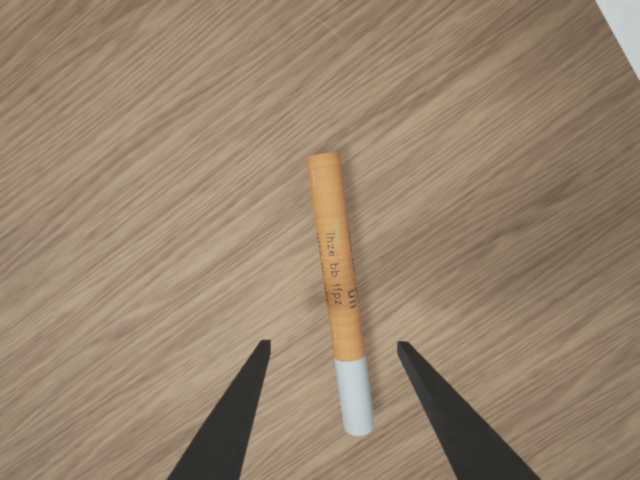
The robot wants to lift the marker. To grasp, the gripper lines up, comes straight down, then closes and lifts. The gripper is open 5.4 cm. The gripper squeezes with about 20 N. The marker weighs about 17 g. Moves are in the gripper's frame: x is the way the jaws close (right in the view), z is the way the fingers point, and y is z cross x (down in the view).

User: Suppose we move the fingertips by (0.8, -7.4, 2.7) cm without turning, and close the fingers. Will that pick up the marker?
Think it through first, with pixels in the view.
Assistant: Open fingertips: (295, 172) and (408, 174)
Their height above the table: 0.7 cm
Way in: clear.
The fingers overlap it by 0.9 cm from their tips.
Width at the pads: 1.5 cm
Once gripped, the pads press on it head-on.
Weight: about 17 g
Center of mass: (342, 298), 6.3 cm horizontally from the middle of where it's gripped
The pads can hold that.
Answer: Yes.
